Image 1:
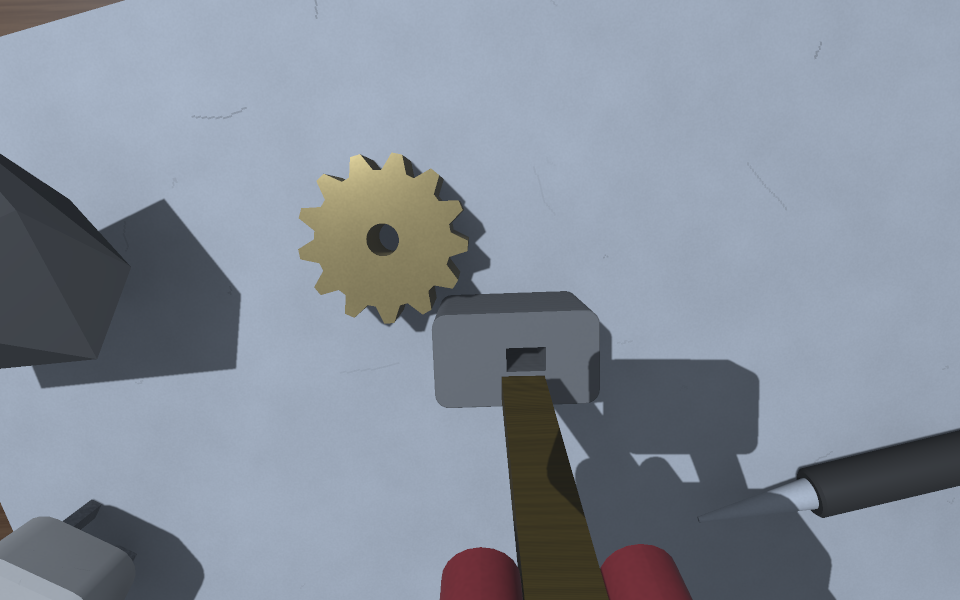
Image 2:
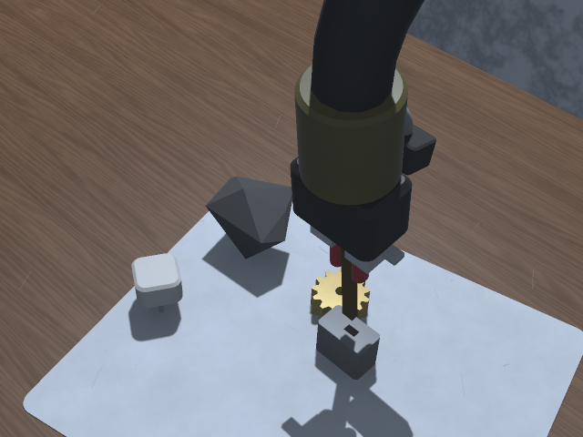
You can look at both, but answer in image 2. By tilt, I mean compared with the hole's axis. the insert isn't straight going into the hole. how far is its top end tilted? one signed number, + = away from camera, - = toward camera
-6°

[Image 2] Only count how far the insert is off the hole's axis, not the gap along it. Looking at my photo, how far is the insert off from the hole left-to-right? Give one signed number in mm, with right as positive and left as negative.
-3 mm

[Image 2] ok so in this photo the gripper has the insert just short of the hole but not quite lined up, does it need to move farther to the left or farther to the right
farther to the right

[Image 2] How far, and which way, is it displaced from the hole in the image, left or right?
3 mm left

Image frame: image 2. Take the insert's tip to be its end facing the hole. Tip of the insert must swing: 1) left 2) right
1
